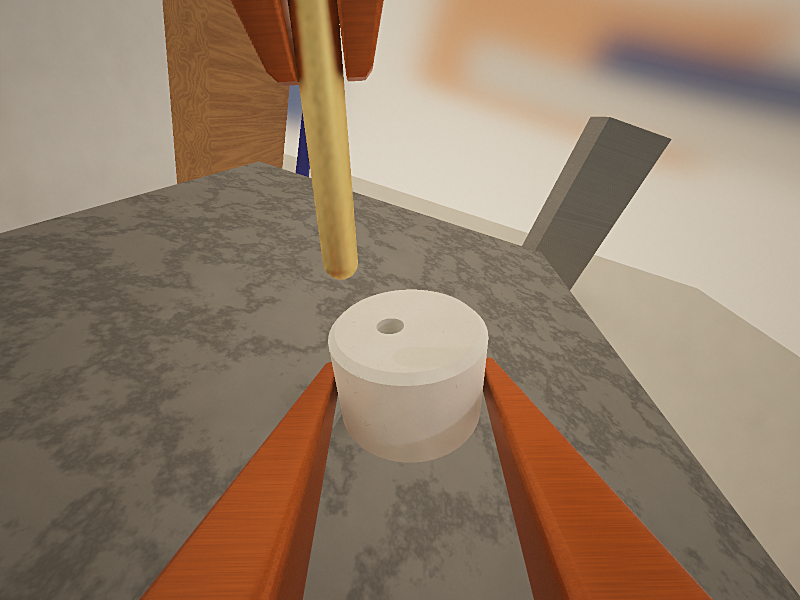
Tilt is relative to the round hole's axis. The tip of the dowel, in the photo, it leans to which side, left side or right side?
left
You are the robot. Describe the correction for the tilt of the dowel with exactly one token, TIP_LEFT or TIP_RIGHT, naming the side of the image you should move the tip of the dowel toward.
TIP_RIGHT
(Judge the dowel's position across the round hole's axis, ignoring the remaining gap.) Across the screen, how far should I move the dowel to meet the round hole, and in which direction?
10.4 mm to the right
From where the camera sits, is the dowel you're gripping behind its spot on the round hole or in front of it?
In front
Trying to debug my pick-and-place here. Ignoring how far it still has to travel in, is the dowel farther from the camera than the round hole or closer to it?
Closer
